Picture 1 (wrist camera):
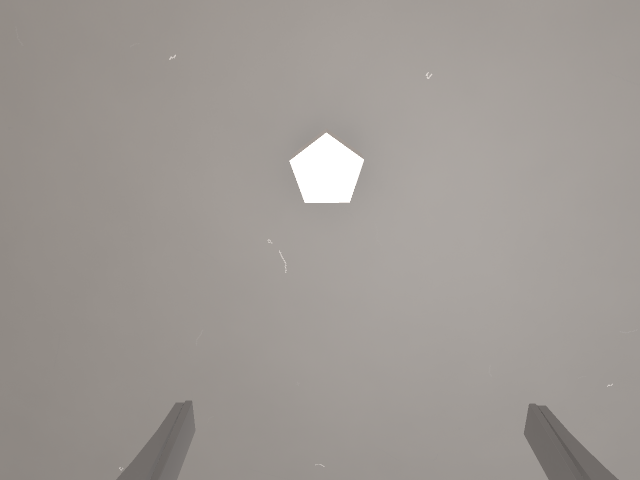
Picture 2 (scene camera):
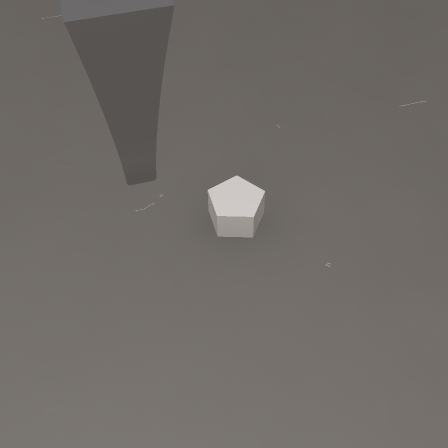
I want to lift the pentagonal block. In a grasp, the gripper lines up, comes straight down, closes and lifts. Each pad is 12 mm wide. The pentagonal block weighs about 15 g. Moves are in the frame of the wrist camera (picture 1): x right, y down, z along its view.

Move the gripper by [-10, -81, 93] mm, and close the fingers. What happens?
It's held firmly, and lifts cleanly.
